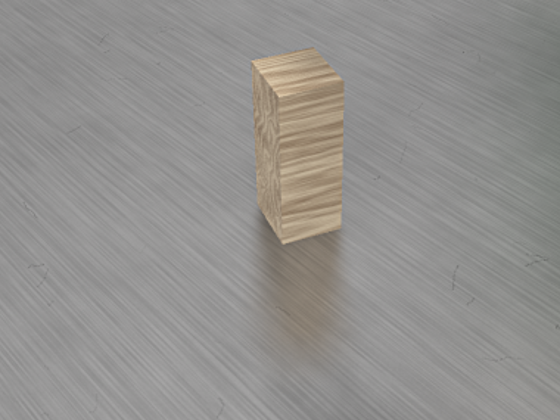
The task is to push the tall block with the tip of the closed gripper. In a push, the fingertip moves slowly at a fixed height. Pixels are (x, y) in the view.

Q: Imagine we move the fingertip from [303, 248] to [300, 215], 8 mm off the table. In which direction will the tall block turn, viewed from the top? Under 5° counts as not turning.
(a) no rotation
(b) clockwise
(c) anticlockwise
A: a
